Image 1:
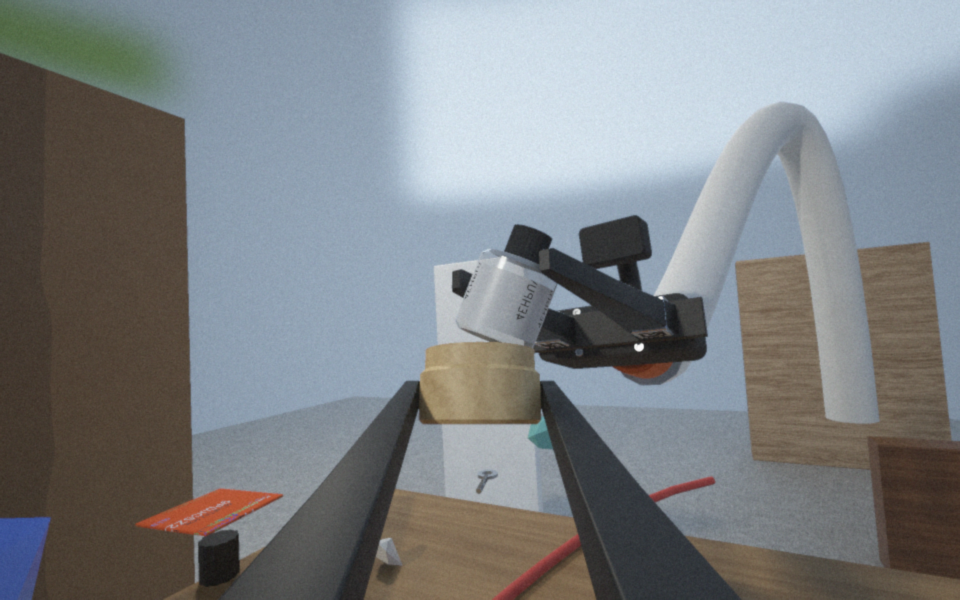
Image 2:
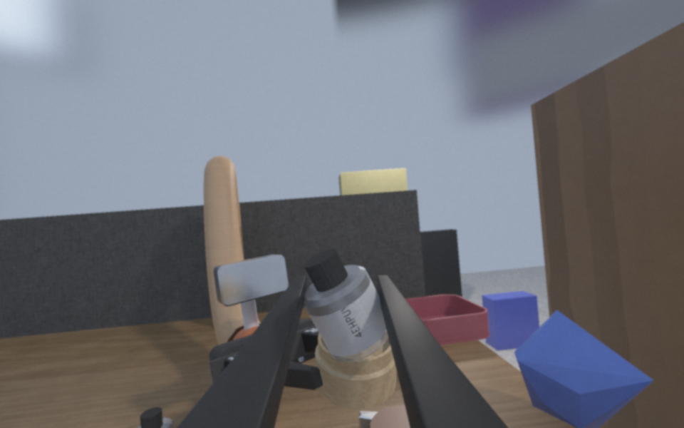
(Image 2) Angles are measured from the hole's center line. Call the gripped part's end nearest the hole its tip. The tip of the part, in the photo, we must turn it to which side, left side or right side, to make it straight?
left
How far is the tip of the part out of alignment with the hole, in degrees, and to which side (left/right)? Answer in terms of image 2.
25.8 degrees, right
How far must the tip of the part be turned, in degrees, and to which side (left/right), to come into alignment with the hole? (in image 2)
25.8 degrees, left
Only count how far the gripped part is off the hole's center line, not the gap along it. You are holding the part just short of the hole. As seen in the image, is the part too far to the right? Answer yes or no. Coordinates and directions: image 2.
Yes
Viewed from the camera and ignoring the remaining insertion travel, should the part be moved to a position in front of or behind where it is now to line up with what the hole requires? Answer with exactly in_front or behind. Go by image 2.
behind
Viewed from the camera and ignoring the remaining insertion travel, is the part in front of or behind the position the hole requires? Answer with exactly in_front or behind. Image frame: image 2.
in_front
